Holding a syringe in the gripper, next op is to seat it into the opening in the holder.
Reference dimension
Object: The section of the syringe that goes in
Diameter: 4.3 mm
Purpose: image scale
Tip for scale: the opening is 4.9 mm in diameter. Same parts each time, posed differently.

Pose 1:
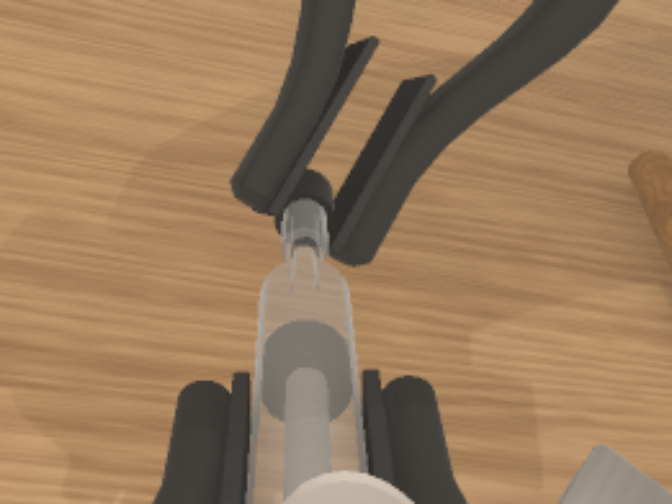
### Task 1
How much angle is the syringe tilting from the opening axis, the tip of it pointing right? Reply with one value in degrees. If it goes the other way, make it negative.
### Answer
0

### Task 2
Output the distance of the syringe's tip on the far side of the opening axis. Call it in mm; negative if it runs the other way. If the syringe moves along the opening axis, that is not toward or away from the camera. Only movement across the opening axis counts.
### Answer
-2.2

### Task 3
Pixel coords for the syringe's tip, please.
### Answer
(304, 255)

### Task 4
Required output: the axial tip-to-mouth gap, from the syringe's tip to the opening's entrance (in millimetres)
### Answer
6.4 mm

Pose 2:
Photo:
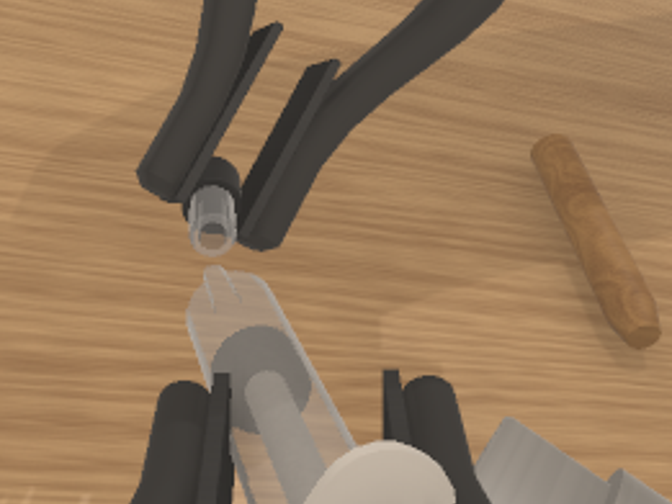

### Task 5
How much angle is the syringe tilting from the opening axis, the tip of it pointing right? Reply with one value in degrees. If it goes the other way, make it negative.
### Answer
-9

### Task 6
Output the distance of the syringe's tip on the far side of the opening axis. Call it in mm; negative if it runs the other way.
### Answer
2.8

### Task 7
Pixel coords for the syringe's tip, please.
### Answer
(214, 274)

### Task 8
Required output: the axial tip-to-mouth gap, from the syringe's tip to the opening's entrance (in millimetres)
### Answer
8.4 mm

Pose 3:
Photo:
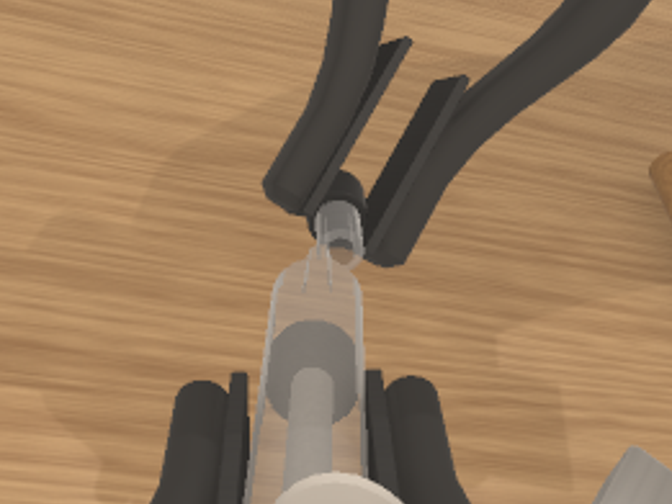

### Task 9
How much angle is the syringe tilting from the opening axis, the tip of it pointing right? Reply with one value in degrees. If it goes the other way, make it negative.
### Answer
2

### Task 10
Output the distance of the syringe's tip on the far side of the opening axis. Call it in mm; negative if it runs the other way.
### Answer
-2.2

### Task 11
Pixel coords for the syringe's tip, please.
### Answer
(319, 255)

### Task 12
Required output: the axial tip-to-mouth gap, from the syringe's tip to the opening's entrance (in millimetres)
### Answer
5.3 mm

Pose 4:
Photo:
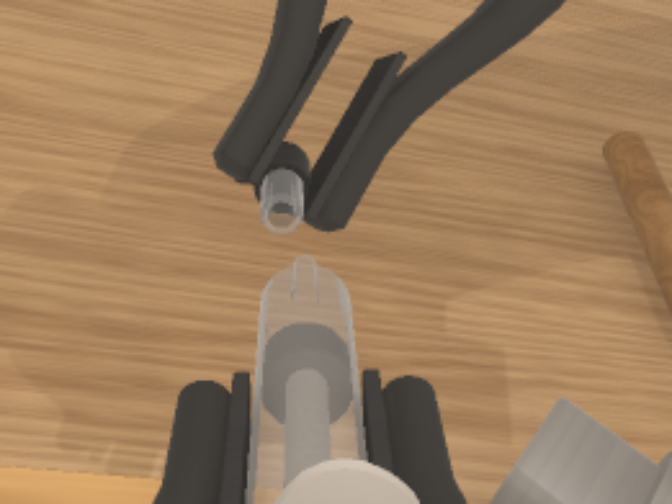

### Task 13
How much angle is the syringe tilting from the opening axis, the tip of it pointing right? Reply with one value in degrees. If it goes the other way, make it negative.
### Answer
0

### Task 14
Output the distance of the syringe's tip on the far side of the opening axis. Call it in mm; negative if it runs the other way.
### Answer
-0.2

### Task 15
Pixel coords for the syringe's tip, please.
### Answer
(304, 264)

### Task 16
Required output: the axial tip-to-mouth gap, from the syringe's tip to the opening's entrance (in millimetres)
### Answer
20.1 mm

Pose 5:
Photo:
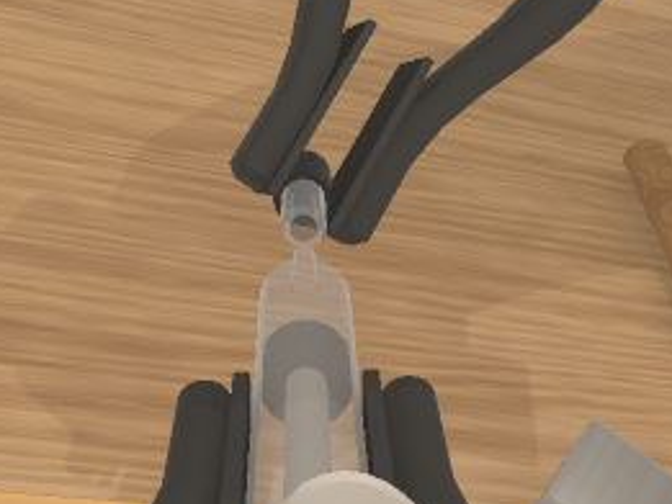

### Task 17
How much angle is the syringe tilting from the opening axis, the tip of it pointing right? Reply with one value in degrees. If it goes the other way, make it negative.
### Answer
0

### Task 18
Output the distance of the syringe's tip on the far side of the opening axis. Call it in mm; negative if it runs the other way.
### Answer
0.0

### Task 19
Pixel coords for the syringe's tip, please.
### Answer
(304, 255)

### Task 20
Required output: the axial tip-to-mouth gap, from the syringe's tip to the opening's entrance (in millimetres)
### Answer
10.5 mm

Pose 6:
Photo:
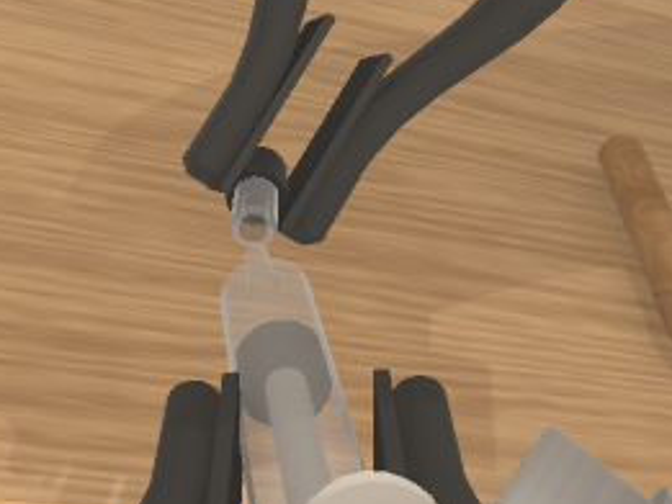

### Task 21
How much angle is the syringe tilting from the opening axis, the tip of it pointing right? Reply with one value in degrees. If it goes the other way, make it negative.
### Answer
-8

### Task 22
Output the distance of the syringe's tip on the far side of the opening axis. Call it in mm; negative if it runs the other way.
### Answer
1.3

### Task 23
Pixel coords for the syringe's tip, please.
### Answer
(255, 253)

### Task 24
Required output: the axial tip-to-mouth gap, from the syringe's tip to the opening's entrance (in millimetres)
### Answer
6.4 mm

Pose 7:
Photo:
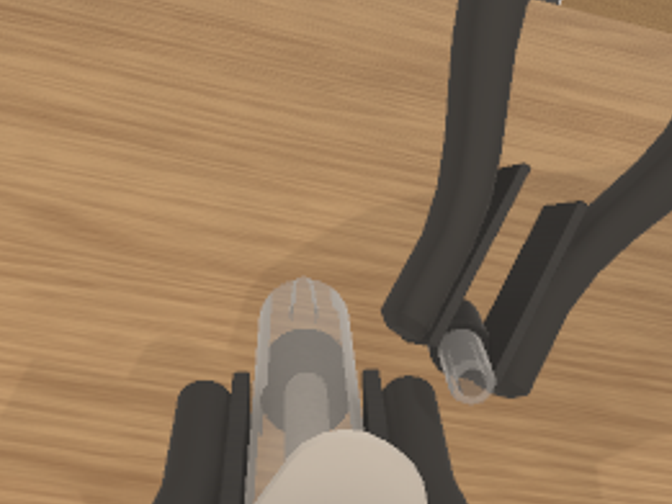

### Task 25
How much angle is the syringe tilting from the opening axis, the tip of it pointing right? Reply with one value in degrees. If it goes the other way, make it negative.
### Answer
-1

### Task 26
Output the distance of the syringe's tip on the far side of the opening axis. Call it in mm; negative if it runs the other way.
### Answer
-21.6

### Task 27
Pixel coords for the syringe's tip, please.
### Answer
(303, 287)

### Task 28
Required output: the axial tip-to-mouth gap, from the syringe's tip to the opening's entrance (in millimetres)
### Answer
0.4 mm

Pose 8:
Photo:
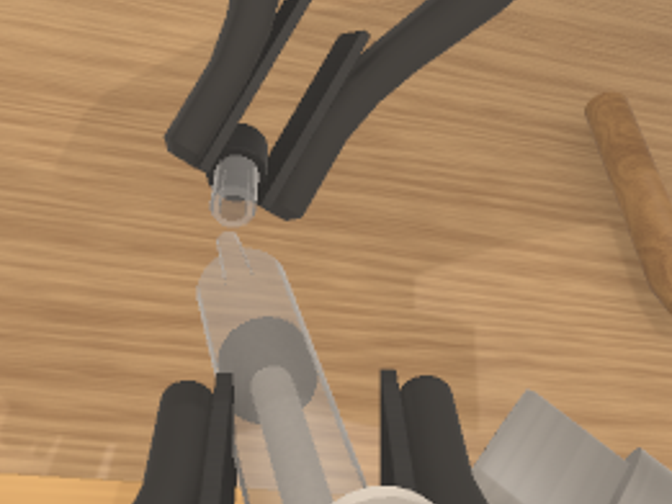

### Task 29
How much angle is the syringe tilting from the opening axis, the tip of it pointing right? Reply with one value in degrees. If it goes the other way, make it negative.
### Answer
-11

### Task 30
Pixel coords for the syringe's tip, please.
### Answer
(227, 240)

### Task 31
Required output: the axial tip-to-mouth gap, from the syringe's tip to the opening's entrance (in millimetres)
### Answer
11.2 mm
